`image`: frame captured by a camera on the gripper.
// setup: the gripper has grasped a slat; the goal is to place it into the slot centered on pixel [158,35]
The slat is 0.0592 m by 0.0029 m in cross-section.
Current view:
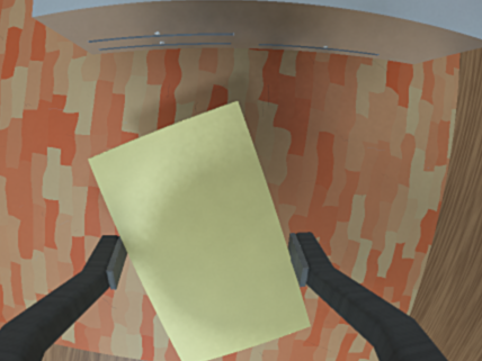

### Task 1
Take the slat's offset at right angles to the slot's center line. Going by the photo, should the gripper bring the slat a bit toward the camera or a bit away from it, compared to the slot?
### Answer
A bit away from the camera, 11 mm.
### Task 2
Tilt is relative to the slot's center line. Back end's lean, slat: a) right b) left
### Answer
a
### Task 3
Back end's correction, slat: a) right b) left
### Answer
b
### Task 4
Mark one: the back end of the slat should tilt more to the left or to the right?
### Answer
left
